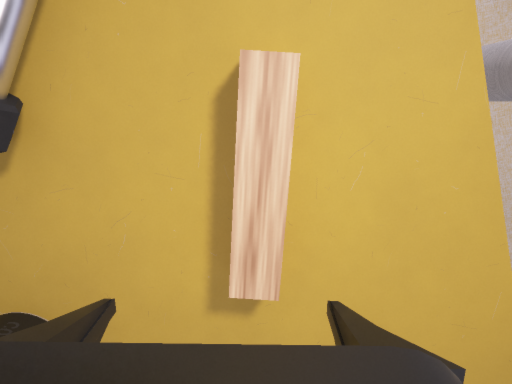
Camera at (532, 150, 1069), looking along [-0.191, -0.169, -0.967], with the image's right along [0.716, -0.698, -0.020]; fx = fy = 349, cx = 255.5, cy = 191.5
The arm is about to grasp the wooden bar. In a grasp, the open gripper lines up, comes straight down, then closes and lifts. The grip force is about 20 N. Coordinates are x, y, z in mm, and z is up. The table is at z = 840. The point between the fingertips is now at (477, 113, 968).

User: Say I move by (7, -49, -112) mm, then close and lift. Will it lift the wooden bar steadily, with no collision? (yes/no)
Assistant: no

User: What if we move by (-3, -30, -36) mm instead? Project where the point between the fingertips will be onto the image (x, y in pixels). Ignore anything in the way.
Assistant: (273, 307)

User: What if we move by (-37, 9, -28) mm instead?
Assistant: (152, 307)

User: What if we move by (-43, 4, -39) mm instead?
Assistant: (158, 309)

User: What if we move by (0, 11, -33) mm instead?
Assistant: (210, 243)
